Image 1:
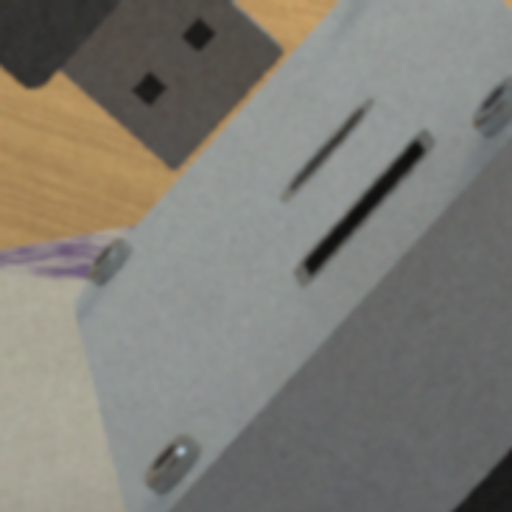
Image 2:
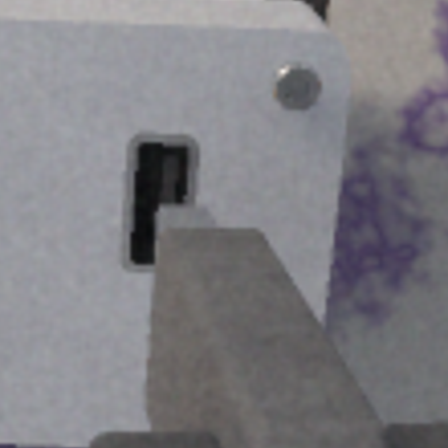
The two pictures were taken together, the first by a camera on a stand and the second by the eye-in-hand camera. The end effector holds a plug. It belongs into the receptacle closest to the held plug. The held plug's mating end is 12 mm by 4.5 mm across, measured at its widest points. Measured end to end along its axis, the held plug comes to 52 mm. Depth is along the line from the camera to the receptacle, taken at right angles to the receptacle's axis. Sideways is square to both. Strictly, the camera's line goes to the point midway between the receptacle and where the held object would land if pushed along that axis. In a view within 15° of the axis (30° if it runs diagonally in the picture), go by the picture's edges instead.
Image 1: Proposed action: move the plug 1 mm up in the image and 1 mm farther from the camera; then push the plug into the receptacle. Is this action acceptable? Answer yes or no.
No. Swing the plug's rear end 5° farther from the camera, pivoting on its tip. Then make that move, and slide it straight in.
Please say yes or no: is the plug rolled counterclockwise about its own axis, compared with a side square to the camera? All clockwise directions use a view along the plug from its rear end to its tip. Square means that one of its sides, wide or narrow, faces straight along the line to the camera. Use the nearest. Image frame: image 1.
no
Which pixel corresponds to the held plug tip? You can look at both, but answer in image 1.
(225, 106)
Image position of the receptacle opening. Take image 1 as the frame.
(364, 208)
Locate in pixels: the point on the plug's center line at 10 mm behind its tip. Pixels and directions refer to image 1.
(126, 16)
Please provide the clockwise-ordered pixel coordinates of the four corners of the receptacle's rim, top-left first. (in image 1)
(417, 138), (427, 151), (310, 278), (302, 263)
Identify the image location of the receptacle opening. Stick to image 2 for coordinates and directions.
(159, 204)
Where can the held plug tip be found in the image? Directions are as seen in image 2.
(177, 266)
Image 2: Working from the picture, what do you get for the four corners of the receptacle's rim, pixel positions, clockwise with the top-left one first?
(137, 142), (190, 144), (180, 265), (128, 263)
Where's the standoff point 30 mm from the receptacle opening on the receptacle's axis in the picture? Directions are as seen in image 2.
(186, 333)
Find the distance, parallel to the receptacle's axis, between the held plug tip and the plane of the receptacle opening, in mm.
13 mm
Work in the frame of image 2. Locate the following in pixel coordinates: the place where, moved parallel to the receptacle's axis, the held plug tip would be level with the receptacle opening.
(166, 216)
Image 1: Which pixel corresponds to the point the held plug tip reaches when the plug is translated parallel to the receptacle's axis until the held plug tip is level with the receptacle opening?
(354, 222)
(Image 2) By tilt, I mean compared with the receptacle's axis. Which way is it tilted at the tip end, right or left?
left
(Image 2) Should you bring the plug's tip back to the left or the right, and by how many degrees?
The right, 5°
